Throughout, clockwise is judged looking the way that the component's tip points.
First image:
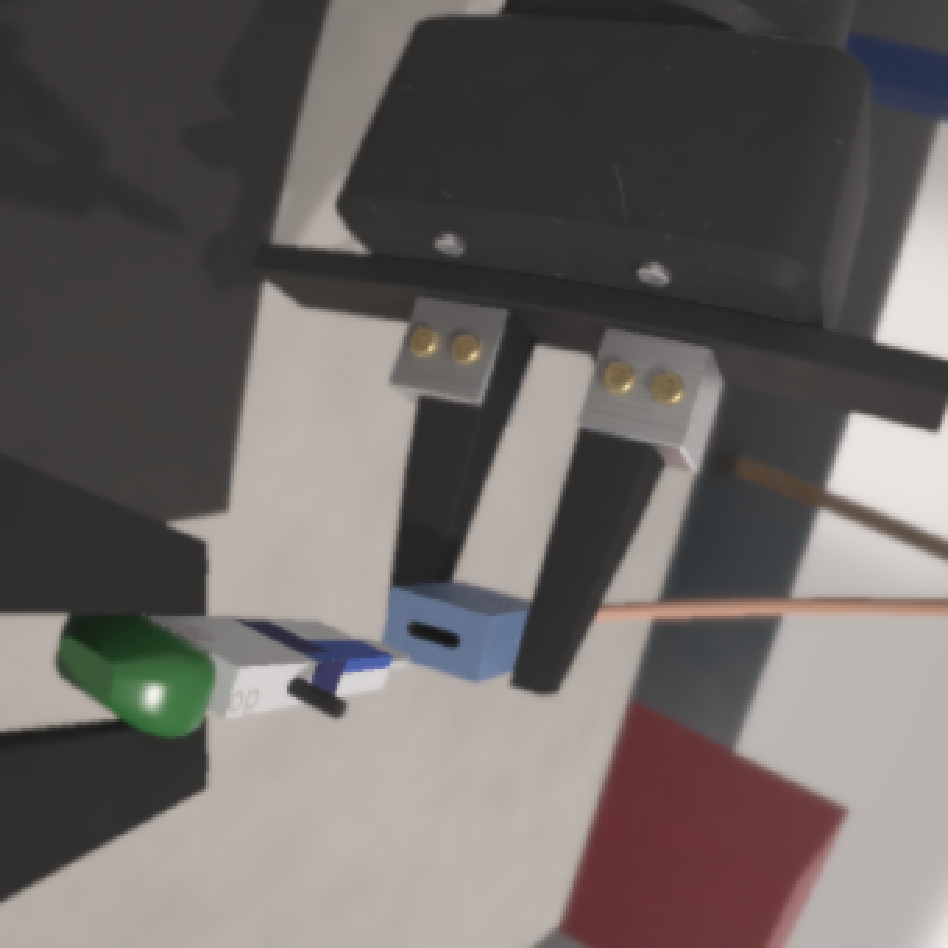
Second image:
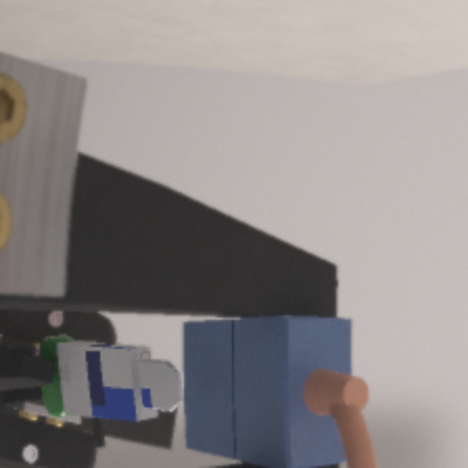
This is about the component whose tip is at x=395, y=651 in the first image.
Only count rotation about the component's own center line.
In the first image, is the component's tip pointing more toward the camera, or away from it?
away

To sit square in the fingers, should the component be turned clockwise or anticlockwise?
anticlockwise

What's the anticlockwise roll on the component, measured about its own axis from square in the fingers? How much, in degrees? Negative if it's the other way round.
-21
